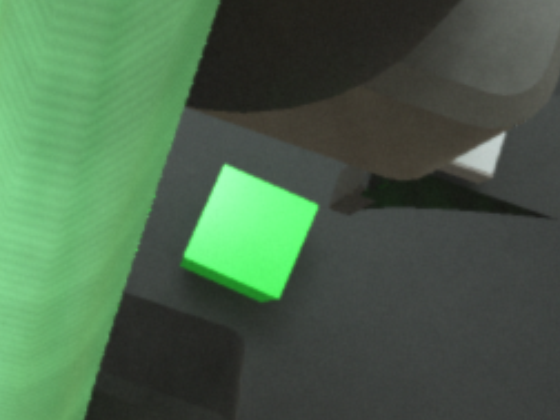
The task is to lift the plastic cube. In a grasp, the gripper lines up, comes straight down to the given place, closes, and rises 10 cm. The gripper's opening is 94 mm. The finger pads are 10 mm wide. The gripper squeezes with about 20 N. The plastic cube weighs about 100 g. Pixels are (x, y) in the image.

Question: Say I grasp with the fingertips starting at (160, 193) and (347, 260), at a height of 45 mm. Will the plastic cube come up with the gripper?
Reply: Yes.
